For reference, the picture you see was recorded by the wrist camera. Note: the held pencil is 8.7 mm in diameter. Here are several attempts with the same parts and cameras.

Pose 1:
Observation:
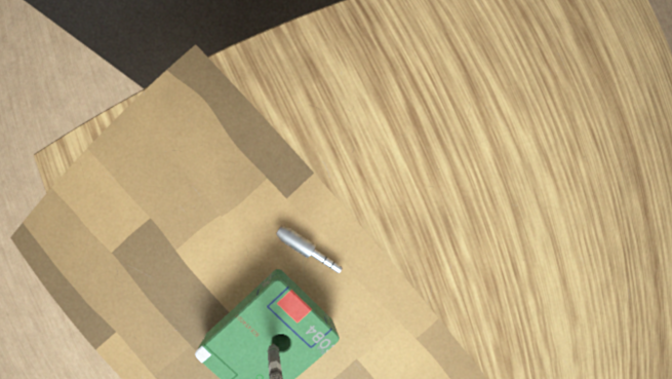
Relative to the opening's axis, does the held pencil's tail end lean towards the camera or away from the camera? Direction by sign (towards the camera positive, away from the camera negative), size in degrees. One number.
+0.7
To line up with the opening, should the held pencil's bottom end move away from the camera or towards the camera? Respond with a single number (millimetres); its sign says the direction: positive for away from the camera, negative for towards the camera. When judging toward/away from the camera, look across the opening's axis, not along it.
-1
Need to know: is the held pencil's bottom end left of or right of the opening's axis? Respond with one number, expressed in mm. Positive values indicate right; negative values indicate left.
-7
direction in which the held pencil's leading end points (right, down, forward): [-0.04, 0.01, 1.00]

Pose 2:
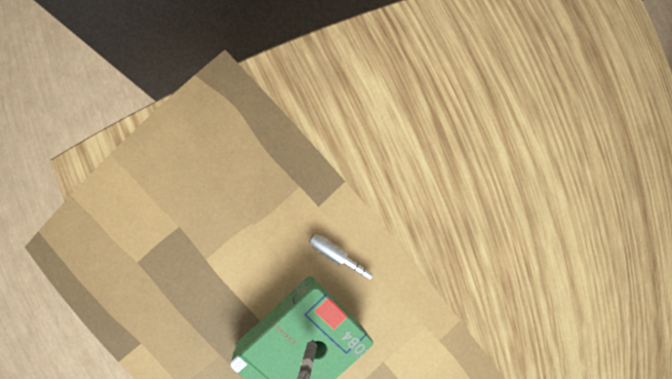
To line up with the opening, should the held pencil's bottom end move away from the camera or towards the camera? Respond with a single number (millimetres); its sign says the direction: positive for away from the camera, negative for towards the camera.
+11
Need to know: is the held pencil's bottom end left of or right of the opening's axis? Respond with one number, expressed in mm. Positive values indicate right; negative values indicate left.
-1
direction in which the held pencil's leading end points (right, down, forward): [0.19, -0.02, 0.98]

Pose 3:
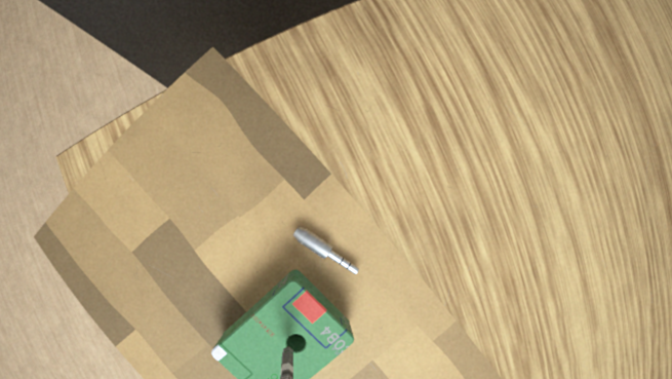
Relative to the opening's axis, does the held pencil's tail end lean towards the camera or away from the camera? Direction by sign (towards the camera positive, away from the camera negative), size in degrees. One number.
+2.2
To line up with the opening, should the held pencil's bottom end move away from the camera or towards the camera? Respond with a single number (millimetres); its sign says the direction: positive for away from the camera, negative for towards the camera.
-2
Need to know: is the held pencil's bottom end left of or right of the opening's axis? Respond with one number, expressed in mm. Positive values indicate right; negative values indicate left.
-6
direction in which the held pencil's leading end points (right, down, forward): [0.05, 0.03, 1.00]

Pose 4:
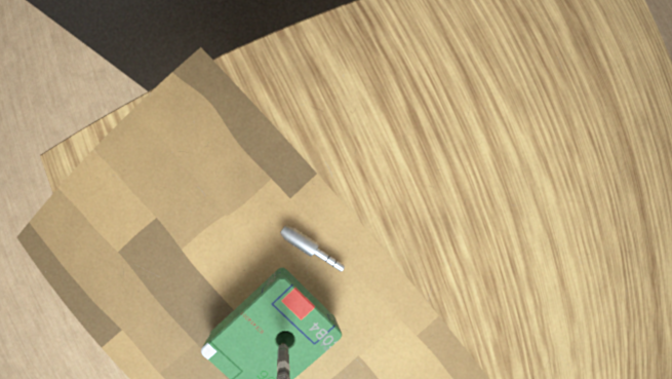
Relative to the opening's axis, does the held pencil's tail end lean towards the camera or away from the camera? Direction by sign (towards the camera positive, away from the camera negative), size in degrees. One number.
+0.5
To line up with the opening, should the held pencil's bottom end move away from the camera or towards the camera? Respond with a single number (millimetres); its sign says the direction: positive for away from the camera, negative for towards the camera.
0
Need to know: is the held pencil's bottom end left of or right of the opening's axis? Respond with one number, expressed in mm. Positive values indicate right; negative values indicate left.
-2
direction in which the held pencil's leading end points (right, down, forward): [0.02, 0.01, 1.00]

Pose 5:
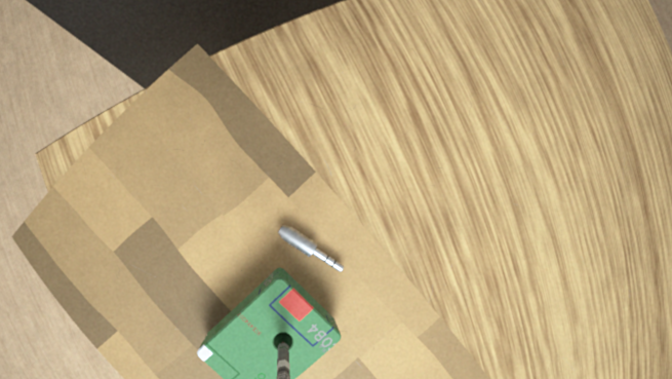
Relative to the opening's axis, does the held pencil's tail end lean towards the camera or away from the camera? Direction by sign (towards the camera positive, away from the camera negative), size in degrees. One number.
0.0
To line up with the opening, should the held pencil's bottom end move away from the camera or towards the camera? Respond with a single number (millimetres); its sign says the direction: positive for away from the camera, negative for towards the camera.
0
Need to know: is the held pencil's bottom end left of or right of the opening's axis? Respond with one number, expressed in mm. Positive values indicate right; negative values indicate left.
0
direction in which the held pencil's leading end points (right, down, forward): [0.02, 0.00, 1.00]

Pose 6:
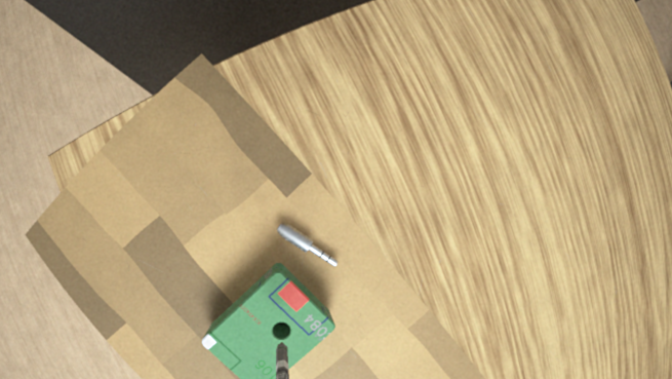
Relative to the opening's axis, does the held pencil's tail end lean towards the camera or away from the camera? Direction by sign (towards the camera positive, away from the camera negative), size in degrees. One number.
+0.1
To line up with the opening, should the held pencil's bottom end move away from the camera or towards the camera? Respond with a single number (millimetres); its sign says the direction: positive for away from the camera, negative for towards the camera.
0
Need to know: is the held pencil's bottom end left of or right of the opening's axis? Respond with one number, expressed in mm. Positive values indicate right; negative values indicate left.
0
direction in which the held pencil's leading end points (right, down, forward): [0.01, 0.00, 1.00]

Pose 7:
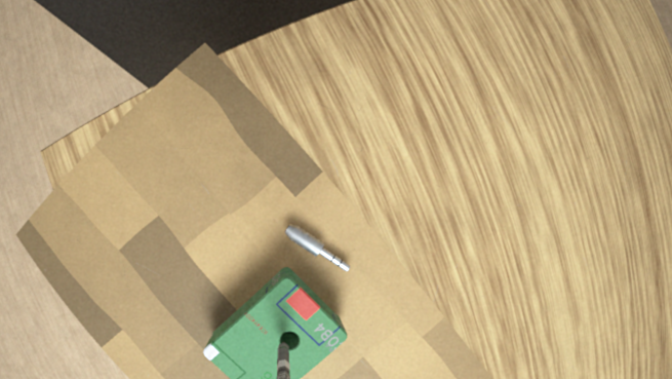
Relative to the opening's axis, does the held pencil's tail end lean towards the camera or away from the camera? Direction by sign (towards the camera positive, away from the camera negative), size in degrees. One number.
0.0
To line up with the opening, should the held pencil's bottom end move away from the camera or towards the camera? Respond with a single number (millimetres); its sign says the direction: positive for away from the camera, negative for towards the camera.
0
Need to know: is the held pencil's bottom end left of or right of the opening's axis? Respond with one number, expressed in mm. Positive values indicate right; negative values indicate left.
-5
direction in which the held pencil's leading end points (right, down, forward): [0.02, 0.00, 1.00]

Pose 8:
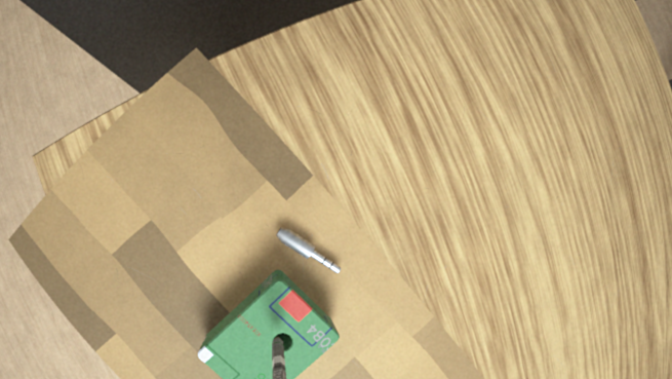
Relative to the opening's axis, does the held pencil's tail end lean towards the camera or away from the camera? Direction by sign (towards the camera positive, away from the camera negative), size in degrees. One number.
-2.0
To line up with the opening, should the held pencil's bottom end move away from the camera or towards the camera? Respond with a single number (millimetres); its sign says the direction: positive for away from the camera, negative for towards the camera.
+7
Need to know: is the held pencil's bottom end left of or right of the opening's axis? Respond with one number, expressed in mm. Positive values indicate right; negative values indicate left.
-4
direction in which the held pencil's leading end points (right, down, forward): [-0.01, -0.03, 1.00]
